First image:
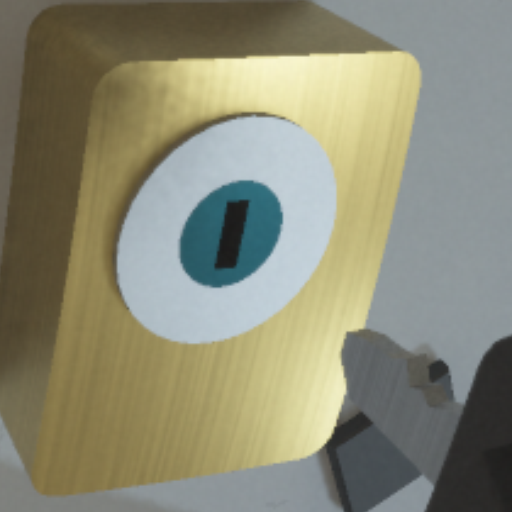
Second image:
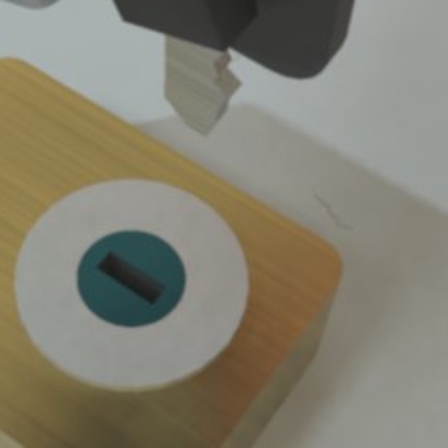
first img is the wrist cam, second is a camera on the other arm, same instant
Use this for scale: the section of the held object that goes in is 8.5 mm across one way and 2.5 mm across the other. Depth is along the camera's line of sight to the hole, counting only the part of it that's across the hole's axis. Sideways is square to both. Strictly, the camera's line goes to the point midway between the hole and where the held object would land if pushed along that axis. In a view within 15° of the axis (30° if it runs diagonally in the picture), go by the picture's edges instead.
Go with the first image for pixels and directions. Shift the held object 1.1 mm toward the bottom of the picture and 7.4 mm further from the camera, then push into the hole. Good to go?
Yes. It's already straight, so go ahead.

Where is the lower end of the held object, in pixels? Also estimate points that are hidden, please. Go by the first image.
[353, 341]

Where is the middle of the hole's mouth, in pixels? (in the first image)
[231, 234]

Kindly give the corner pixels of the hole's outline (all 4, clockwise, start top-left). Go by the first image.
[227, 201], [249, 199], [235, 267], [213, 269]

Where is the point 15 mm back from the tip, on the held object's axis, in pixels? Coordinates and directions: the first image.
[443, 426]

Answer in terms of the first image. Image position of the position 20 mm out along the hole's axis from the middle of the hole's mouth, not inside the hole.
[311, 315]

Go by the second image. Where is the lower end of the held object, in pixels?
[202, 123]

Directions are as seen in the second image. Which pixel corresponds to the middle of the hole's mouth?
[131, 277]

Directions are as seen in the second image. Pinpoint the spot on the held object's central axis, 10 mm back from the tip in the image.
[205, 69]

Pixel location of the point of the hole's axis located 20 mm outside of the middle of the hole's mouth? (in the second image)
[132, 196]

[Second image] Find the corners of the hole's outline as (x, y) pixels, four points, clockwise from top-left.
[110, 250], [166, 287], [152, 305], [95, 268]

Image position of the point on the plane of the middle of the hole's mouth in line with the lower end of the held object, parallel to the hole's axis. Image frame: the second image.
[187, 273]

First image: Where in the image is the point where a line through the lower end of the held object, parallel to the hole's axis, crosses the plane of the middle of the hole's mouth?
[204, 195]

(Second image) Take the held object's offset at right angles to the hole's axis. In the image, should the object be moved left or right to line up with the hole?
Left

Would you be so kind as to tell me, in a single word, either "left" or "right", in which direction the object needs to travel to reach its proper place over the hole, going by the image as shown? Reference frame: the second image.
left

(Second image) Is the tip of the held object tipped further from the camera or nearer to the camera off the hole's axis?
further

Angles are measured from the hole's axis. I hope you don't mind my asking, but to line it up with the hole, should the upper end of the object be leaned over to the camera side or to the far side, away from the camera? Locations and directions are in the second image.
Far side
